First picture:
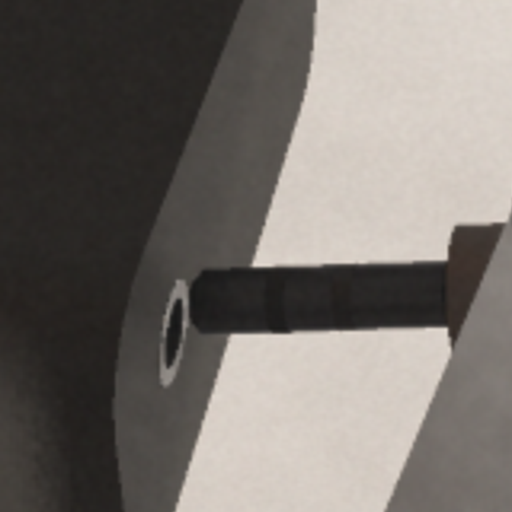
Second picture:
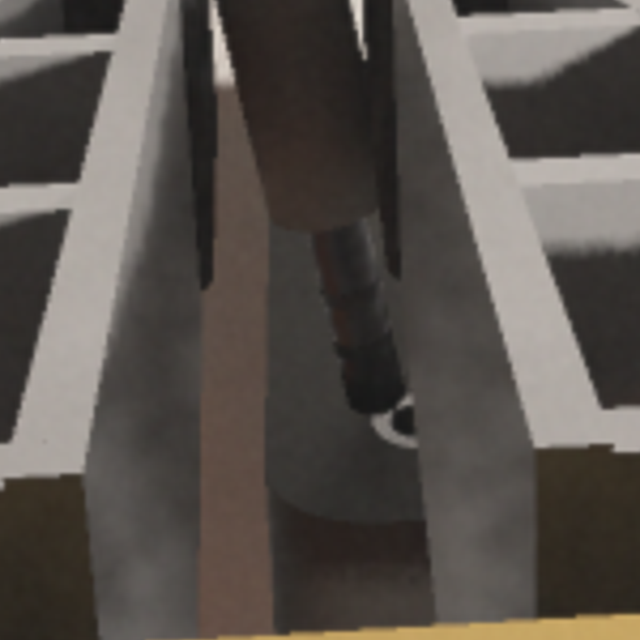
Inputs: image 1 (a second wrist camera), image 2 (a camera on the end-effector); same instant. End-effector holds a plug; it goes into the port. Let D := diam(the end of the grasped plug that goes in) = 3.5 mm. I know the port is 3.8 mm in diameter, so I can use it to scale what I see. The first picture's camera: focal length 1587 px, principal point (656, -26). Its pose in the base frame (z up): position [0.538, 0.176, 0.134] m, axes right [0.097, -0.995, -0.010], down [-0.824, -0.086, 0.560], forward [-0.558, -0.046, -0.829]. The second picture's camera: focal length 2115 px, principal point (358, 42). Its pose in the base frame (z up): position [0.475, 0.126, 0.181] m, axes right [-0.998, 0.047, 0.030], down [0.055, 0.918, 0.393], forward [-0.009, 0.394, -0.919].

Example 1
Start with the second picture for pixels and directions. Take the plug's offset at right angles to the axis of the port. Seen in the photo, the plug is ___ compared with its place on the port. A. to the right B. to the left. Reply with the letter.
B
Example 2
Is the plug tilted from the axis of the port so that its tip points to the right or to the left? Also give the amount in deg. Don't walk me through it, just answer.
Right, 9.7°
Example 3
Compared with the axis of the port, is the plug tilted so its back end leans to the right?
No
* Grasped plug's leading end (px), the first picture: (195, 302)
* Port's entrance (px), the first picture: (173, 332)
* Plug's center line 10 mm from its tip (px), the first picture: (382, 296)
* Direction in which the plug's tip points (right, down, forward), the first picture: [-1.00, 0.04, 0.04]
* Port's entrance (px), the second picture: (421, 421)
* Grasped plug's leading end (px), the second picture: (378, 404)
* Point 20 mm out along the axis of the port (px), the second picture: (413, 118)
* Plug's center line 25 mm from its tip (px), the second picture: (288, 25)
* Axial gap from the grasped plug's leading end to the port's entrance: 1.3 mm
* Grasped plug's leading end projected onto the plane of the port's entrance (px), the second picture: (379, 423)
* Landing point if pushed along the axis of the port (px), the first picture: (170, 300)
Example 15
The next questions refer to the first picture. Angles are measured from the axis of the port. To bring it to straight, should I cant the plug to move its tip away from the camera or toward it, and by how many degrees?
Tip toward the camera, 7.3°
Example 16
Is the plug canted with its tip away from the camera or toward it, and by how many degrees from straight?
Tip away from the camera, 7.3°
